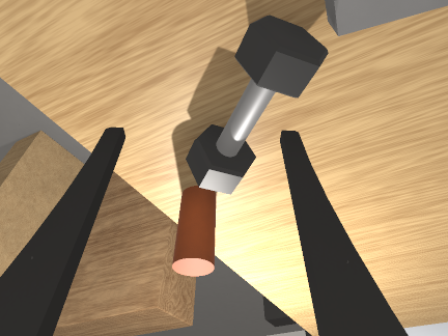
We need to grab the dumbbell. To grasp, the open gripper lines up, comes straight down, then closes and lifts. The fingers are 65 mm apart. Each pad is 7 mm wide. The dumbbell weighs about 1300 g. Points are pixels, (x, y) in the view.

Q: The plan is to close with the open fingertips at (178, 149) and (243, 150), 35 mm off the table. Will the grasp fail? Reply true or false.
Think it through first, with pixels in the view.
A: Way in: clear.
The fingers overlap it by 25 mm from their tips.
They meet a corner or a slope.
That's too steep for friction to hold.
Answer: true
